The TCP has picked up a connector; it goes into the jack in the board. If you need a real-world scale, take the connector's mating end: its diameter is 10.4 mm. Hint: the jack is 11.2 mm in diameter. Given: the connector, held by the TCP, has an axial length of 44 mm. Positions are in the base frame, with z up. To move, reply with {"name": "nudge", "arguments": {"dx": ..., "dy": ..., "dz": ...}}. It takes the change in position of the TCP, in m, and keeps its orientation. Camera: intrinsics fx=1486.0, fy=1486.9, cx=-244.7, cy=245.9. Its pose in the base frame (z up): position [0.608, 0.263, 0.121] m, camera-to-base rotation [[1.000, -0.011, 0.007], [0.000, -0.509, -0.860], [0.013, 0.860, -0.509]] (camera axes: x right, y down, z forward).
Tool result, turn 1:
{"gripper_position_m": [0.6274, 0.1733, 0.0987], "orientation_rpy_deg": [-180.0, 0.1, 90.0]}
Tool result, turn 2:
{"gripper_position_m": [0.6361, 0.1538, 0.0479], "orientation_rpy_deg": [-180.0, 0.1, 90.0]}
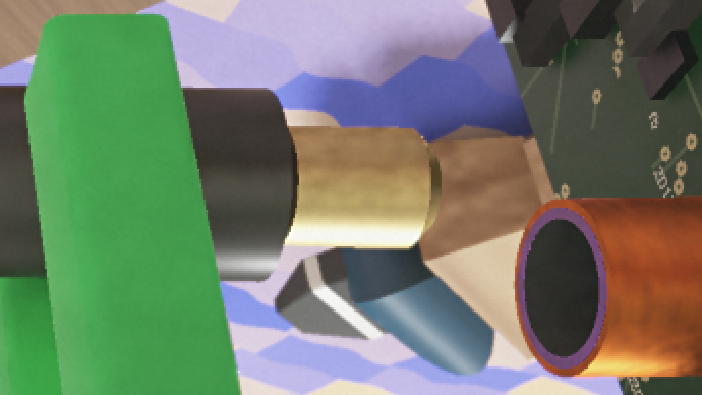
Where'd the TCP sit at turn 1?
[0.6274, 0.1733, 0.0987]
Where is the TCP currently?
[0.6361, 0.1538, 0.0479]
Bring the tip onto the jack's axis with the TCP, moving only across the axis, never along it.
{"name": "nudge", "arguments": {"dx": 0.0000, "dy": 0.0032, "dz": 0.0118}}
